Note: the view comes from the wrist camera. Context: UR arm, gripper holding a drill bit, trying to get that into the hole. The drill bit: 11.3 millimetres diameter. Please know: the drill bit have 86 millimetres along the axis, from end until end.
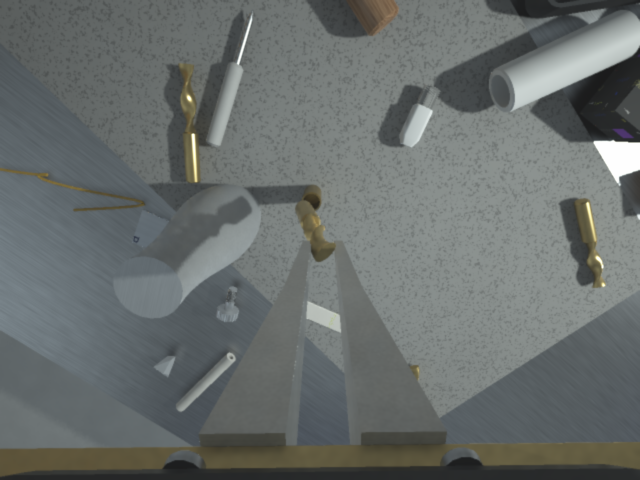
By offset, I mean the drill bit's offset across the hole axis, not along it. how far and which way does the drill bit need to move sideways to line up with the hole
4.5 mm right

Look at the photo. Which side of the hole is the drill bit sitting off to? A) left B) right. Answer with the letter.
A

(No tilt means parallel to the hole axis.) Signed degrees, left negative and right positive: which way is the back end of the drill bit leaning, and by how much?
+9°
